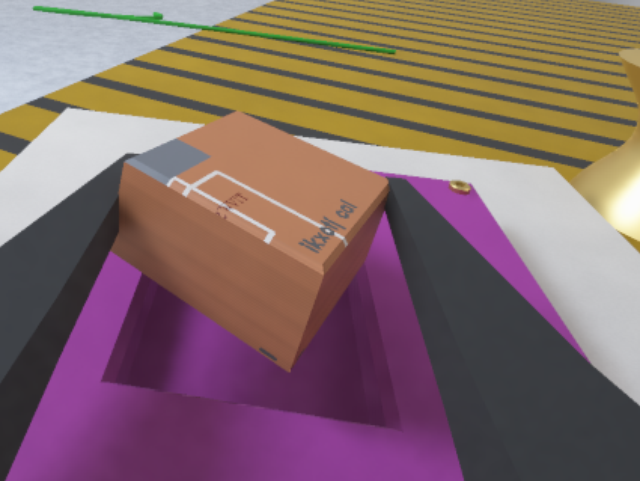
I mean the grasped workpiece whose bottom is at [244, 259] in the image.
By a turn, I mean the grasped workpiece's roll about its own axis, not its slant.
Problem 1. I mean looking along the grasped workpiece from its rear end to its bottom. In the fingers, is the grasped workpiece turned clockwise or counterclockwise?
Clockwise
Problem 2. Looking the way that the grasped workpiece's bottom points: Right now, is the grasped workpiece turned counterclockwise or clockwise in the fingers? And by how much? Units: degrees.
26° clockwise
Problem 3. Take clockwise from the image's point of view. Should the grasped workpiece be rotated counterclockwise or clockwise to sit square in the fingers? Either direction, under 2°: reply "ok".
Counterclockwise
